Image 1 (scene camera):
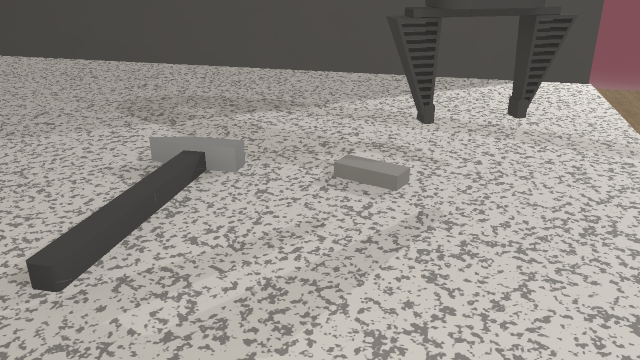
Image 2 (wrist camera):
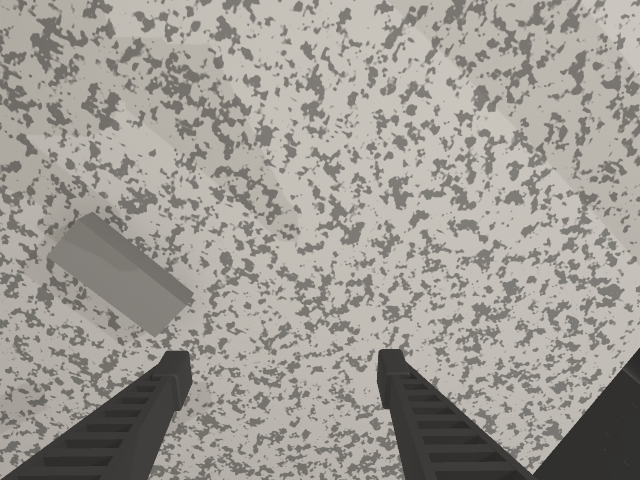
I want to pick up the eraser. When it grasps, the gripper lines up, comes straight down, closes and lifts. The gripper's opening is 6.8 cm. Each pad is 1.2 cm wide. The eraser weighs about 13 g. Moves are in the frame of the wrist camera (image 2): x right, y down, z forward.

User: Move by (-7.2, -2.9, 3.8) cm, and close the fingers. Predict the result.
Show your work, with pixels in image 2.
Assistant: Open fingertips: (59, 279) and (208, 278)
Their height above the table: 0.5 cm
Way in: clear.
The fingers overlap it by 0.8 cm from their tips.
Width at the pads: 3.6 cm
Once gripped, the pads press on it head-on.
Weight: about 13 g
Center of mass: (124, 275), 0.4 cm horizontally from the middle of where it's gripped
The pads can hold that.
Answer: It's held firmly, and lifts cleanly.
